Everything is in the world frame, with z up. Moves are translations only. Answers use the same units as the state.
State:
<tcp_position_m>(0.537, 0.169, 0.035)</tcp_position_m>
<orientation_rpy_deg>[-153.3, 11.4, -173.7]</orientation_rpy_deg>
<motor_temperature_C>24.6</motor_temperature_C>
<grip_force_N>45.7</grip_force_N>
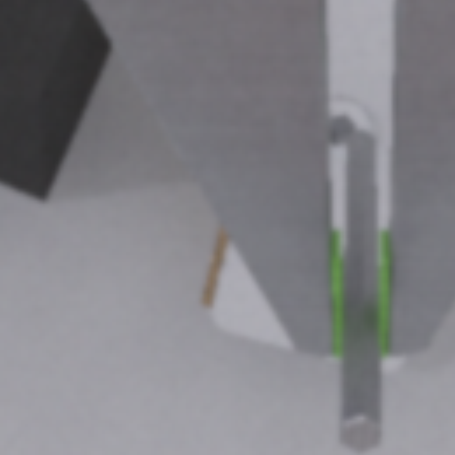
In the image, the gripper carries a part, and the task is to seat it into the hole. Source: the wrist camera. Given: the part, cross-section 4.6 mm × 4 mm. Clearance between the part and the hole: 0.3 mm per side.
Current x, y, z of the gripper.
(0.537, 0.169, 0.035)
